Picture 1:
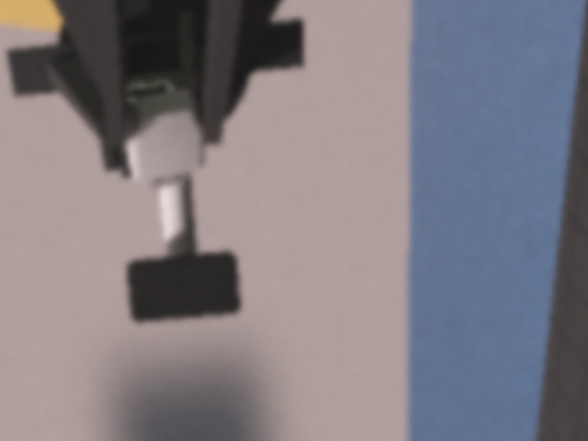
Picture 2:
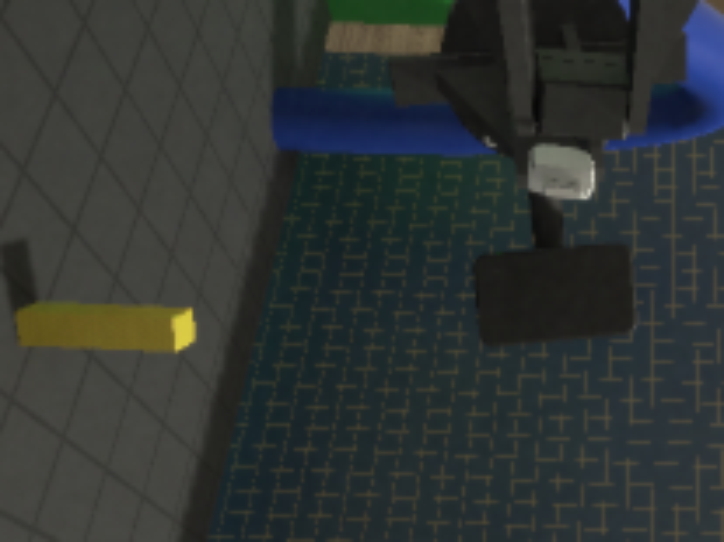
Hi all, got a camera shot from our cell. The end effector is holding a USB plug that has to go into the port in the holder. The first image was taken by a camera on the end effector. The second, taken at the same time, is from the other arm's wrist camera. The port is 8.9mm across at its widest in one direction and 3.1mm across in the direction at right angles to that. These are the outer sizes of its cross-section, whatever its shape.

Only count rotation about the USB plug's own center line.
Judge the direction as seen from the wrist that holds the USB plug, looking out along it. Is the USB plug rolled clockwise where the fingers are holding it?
No
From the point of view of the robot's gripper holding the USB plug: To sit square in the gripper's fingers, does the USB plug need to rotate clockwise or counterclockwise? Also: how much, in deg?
Clockwise, 12°
